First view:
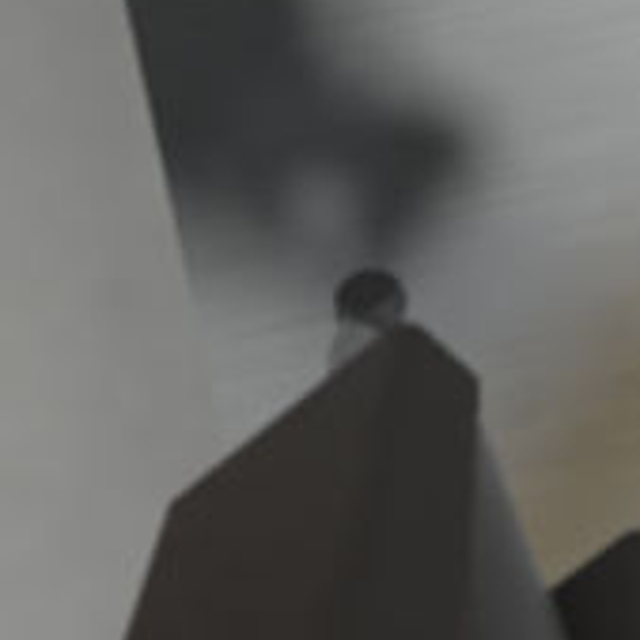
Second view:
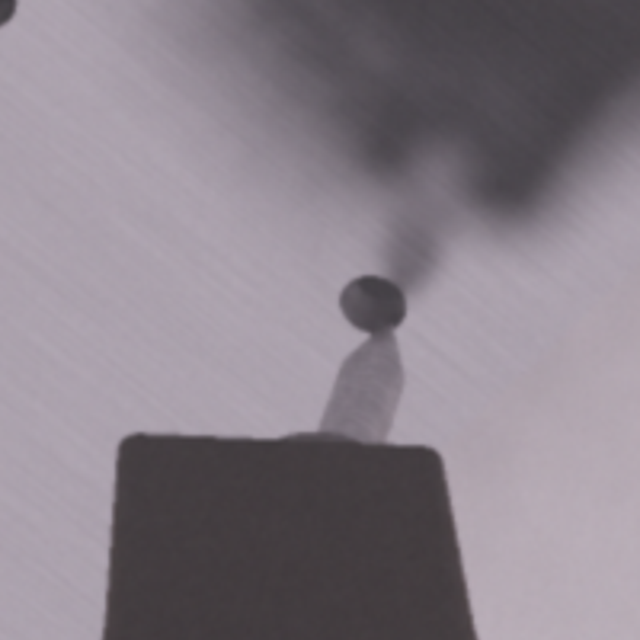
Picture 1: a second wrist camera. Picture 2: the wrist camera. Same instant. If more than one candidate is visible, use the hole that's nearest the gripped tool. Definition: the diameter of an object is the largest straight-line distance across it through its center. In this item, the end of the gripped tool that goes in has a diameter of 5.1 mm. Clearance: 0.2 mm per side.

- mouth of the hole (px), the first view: (370, 303)
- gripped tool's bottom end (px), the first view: (349, 320)
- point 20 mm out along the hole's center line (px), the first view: (404, 418)
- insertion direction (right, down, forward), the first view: [-0.16, -0.26, 0.95]
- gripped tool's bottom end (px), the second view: (389, 326)
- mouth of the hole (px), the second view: (373, 305)
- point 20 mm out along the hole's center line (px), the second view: (323, 447)
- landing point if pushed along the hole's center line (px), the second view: (392, 316)
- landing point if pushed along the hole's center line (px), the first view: (346, 312)
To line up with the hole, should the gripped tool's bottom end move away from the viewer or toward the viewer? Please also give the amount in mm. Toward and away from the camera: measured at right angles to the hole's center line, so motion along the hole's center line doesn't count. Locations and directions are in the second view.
toward, 0.4 mm
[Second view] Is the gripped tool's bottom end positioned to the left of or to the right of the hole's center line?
right
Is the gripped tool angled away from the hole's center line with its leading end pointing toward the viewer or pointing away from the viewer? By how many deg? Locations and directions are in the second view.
away, 1.0°
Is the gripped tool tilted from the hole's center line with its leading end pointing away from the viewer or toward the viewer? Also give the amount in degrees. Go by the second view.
away, 1.0°
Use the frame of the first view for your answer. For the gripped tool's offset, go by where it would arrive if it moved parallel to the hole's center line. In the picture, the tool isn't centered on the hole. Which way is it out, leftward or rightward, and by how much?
Leftward, 1.8 mm
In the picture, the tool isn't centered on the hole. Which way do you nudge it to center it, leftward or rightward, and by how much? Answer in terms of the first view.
Rightward, 1.8 mm
